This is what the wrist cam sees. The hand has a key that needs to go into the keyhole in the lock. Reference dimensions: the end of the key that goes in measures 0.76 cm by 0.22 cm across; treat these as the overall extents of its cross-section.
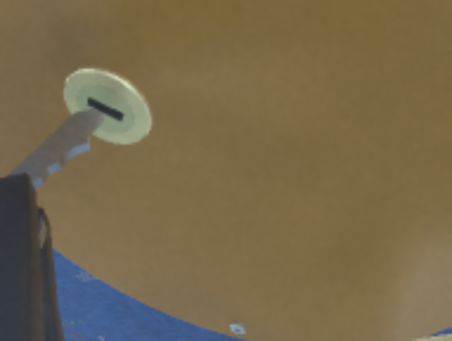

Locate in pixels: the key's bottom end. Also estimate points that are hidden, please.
(99, 114)

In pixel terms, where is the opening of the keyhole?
(105, 109)

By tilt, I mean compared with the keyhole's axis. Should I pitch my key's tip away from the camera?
Yes.

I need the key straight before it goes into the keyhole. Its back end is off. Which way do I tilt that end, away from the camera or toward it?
Toward the camera.

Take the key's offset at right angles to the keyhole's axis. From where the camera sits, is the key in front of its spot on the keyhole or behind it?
in front

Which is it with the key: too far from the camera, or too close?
Too close to the camera, 2 mm.

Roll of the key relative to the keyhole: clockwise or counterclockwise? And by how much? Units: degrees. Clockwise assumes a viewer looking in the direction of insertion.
18° counterclockwise

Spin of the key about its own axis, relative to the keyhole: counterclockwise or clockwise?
Counterclockwise

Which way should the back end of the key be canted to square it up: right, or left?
It should be canted right.

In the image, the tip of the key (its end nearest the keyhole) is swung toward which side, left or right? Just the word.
right
